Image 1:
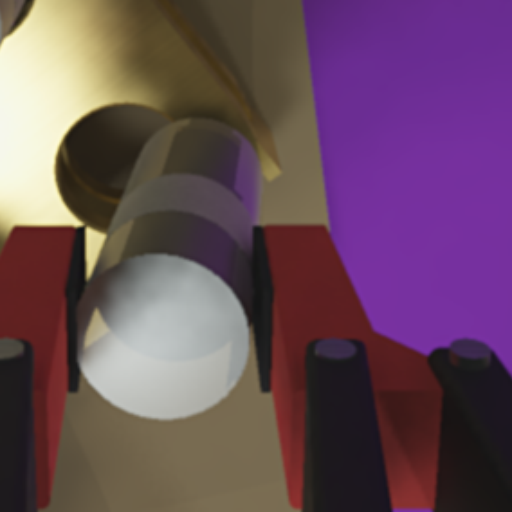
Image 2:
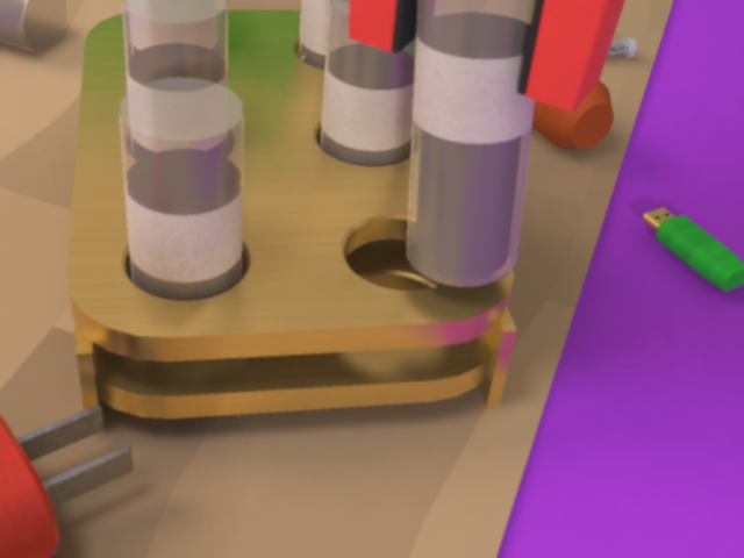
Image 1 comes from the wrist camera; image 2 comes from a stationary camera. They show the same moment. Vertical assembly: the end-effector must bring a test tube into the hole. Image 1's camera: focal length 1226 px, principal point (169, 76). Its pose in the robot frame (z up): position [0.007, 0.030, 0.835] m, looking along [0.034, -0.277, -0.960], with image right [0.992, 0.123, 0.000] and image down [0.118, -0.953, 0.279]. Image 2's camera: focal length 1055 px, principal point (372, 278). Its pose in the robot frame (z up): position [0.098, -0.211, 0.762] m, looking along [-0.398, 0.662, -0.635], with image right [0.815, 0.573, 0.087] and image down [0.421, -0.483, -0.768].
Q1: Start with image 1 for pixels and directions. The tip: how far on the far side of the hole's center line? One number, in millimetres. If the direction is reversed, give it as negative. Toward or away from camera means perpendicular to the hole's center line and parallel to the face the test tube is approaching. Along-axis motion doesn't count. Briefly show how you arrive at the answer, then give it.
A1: Image 1: tip at (199, 177), hole at (125, 171)
Image 2: tip at (460, 258), hole at (401, 251)
Let g be the gap along the axis, d the offset away from image 1's camera, and s the offset to the right in image 1
s ≈ 13.6 mm
In image 1 it looks -0.1 mm out along the axis: 0.35 g + 0.93 d - 0.08 s = -0.1
In image 2 it looks 0.1 mm out along the axis: 0.79 g - 0.56 d - 0.24 s = 0.1
Solving: g = 4.0 mm, d = -0.4 mm
So: -0.4
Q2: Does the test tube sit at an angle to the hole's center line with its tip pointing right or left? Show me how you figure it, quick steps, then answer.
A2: Tip at (199, 177)
50 mm back along its center line: (172, 287)
If it were straight, that would be at (207, 302)
The difference has a component of 35.1 px left
At about 6.97 px/mm, that's 35.1 / 6.97 = 5.0 mm
Its rear end leans asin(5.0 / 50) = 6° that way, so its tip points right
So: Right
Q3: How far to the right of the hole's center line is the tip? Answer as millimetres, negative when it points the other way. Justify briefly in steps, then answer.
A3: Tip at (199, 177), hole at (125, 171)
Gap along the axis ≈ 3.9 mm
Pushed straight in, it lands at (198, 170)
Its miss has a component of 73.2 px right
Scale that way ≈ 5.38 px/mm
Offset = 73.2 / 5.38 = 13.6 mm
So: +13.6
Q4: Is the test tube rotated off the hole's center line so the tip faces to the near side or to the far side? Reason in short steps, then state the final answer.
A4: If it were straight, the test tube would be seen about 21° from end-on
It's seen about 19° from end-on
Its rear end leans 21 - 19 = 2° to the near side, so its tip points to the far side
So: Far side
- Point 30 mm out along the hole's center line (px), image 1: (119, 236)
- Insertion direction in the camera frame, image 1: [0.00, -0.28, 0.96]
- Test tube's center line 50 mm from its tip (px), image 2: (479, 34)
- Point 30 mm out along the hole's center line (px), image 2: (417, 134)
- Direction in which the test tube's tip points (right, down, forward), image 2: [-0.02, 0.82, 0.57]
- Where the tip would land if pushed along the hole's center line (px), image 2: (458, 272)
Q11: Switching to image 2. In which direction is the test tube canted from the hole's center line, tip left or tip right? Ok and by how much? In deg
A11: Right, 5°
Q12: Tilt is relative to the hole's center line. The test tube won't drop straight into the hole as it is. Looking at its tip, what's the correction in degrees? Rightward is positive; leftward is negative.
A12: -5°
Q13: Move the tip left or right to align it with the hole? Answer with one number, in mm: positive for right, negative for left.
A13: -12.9
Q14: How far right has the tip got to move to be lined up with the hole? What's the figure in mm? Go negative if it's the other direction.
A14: -12.9
